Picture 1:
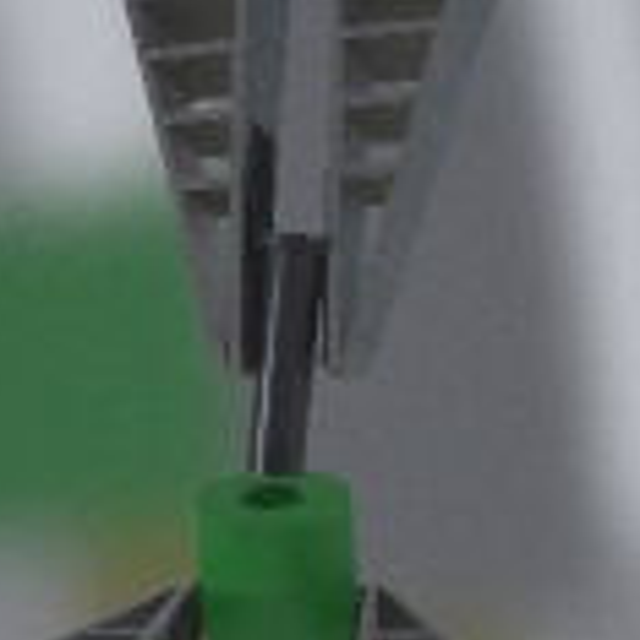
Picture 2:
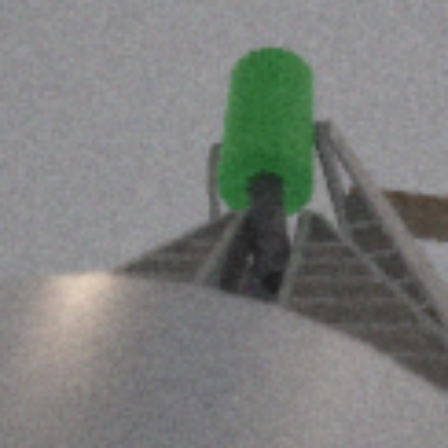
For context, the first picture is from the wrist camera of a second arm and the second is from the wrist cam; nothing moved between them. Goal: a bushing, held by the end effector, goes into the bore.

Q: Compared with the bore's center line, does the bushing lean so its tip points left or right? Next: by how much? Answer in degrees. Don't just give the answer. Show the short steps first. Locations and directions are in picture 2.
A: Tip at [265, 191]
30 mm back along its center line: [274, 272]
If it were straight, that would be at [259, 292]
The difference has a component of 13.3 px right
At about 4.99 px/mm, that's 13.3 / 4.99 = 2.7 mm
Its rear end leans asin(2.7 / 30) = 5° that way, so its tip points left
Answer: 5 deg left
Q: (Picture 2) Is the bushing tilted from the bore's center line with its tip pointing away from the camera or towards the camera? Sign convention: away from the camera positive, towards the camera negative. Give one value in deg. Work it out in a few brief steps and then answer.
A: Tip at [265, 191]
30 mm back along its center line: [274, 272]
If it were straight, that would be at [259, 292]
The difference has a component of 17.9 px towards the camera
At about 3.26 px/mm, that's 17.9 / 3.26 = 5.5 mm
Its rear end leans asin(5.5 / 30) = 11° that way, so its tip points away from the camera
Answer: 11
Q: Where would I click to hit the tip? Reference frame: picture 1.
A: [275, 470]
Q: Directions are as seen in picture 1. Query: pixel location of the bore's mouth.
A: [271, 495]
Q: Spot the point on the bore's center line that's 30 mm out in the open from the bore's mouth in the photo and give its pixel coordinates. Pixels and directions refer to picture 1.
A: [257, 284]
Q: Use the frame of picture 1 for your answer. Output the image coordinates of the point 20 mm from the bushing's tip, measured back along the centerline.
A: [288, 329]
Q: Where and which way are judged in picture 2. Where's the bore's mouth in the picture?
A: [265, 187]
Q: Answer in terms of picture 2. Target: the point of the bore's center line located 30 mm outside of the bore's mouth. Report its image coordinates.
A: [260, 286]
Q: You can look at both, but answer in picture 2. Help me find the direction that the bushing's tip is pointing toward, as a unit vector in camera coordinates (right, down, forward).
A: [-0.17, -0.50, 0.85]
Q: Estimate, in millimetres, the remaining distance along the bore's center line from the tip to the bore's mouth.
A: 3.1 mm
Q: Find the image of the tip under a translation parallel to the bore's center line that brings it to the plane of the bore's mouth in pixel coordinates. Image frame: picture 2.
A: [265, 182]
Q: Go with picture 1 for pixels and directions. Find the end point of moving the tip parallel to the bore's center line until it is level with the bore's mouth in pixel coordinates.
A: [276, 491]
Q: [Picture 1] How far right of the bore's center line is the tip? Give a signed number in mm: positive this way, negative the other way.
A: 0.7
